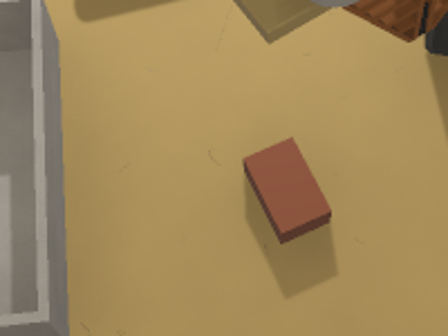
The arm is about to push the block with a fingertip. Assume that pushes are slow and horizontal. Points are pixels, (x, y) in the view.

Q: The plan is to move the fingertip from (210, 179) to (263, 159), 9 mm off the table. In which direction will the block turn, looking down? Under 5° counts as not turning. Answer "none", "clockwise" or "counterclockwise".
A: clockwise
